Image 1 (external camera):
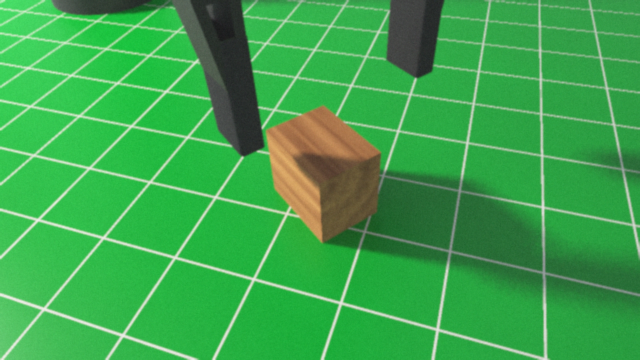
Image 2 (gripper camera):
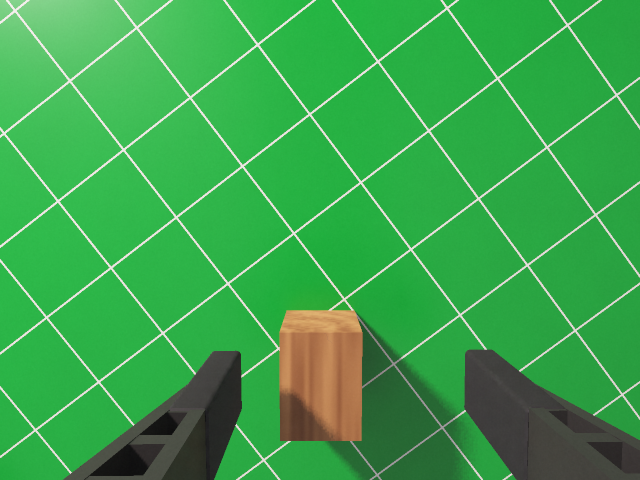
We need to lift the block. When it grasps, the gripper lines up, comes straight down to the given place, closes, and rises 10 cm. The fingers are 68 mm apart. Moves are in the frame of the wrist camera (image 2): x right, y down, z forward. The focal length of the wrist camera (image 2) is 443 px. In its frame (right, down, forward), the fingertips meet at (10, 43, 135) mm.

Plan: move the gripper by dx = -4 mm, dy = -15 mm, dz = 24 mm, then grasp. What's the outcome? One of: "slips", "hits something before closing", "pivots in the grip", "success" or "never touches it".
success

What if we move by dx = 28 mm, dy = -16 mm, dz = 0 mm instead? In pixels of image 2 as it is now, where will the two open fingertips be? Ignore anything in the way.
(334, 329) and (557, 328)

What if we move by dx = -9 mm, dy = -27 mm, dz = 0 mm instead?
(211, 293) and (434, 292)
